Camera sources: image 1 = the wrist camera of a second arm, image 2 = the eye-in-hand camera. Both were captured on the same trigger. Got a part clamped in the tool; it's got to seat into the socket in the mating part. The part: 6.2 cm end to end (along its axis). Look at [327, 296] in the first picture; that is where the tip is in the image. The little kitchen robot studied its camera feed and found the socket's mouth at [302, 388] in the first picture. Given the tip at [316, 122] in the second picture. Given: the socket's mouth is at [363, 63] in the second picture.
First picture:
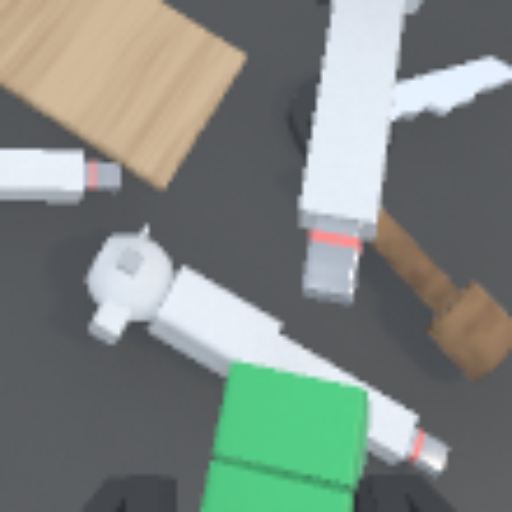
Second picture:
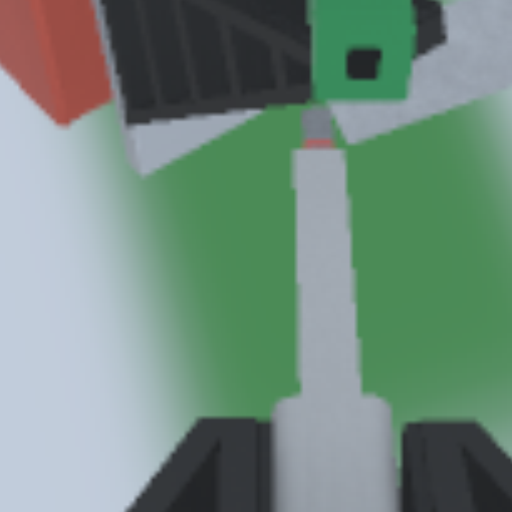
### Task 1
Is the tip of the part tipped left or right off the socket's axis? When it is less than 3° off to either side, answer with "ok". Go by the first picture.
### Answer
ok
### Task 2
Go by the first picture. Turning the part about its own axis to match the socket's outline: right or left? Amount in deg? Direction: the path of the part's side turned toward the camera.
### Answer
Unclear from this view: somewhere between 11° left and 17° right. A closer look or another angle would help.
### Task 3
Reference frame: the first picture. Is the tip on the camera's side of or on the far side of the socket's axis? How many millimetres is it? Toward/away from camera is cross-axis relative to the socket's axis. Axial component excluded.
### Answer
Camera's side, 5.3 mm
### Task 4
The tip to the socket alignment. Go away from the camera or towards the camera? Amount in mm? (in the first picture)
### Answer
Away, 5.3 mm
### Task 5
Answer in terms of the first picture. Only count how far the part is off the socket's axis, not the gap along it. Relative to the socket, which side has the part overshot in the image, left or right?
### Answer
Right
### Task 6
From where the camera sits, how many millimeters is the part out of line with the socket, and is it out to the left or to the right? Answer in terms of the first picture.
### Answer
0.9 mm, to the right
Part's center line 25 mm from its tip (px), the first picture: [363, 44]
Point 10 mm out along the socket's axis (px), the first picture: [320, 275]
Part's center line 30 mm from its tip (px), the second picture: [330, 411]
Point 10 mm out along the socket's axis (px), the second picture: [370, 138]
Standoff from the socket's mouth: 6.8 mm
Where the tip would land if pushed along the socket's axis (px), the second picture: [314, 72]
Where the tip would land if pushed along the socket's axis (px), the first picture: [314, 377]
